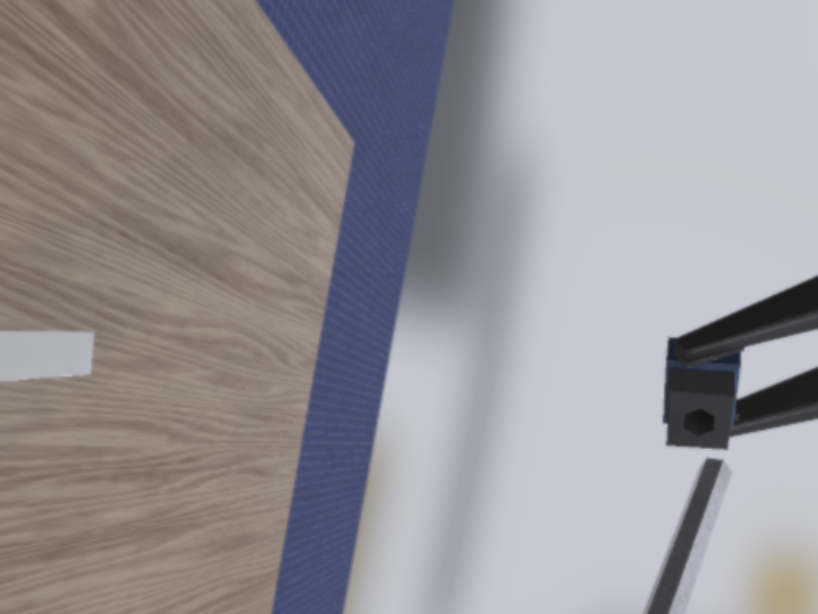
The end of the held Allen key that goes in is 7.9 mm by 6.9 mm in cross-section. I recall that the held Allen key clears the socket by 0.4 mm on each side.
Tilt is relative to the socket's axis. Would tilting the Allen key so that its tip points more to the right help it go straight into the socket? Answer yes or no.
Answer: no

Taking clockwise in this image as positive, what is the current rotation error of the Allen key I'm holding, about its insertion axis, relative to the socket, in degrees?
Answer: +23°

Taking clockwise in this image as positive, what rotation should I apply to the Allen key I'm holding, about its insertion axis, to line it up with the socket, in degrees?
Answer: -23°

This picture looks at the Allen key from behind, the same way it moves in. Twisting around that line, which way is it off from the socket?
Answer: Clockwise.

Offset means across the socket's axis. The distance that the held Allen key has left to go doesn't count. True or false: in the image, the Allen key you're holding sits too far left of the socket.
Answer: False
